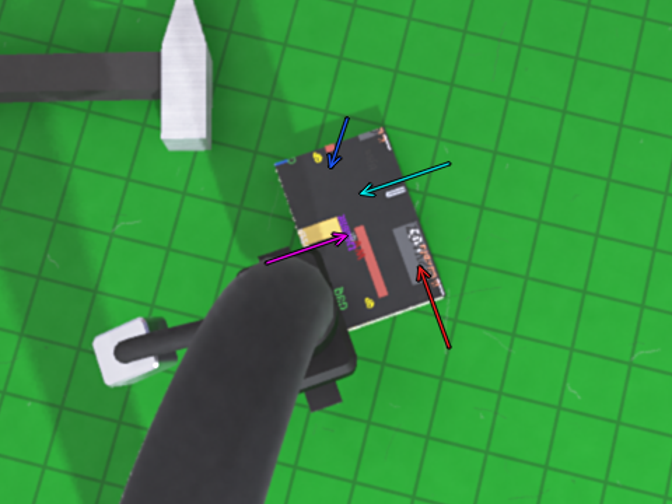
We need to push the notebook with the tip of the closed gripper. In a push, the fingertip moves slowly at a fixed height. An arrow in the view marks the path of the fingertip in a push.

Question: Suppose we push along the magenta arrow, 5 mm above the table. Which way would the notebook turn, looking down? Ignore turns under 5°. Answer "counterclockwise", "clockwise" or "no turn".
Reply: no turn
